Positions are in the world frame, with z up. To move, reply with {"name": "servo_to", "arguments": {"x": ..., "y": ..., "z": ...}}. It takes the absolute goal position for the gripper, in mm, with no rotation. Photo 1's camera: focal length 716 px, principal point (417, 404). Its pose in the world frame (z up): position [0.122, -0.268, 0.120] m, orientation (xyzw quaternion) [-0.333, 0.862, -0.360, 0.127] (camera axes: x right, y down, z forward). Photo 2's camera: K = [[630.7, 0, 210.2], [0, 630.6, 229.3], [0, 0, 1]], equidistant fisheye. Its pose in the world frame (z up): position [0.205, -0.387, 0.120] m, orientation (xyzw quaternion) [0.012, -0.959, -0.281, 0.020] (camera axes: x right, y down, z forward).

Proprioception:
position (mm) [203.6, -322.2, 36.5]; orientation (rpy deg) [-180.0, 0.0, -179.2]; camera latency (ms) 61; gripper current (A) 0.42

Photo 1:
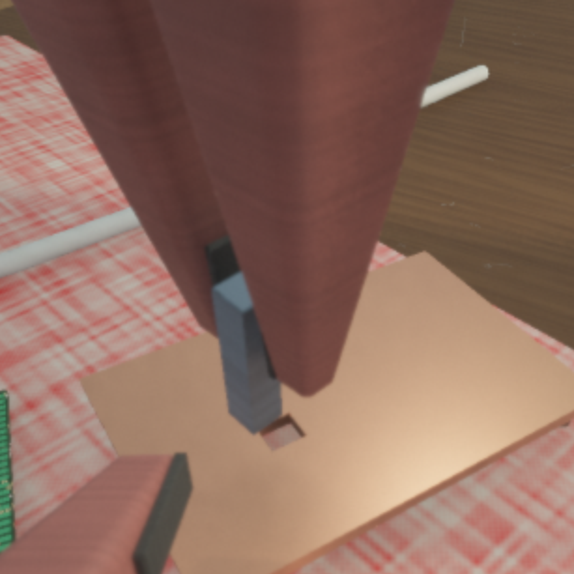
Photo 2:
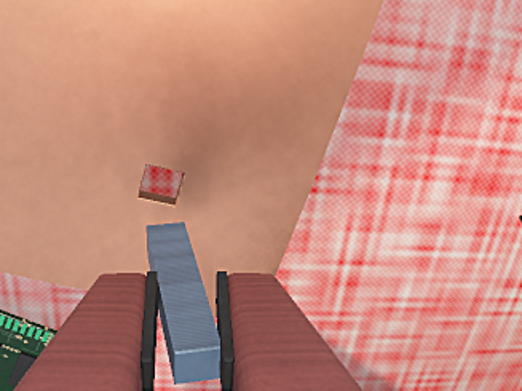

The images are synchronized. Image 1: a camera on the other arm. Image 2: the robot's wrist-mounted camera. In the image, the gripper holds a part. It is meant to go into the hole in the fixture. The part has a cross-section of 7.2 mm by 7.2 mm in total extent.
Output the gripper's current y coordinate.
-322.2 mm
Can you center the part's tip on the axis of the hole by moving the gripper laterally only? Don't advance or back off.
{"name": "servo_to", "arguments": {"x": 204.7, "y": -328.0, "z": 36.5}}
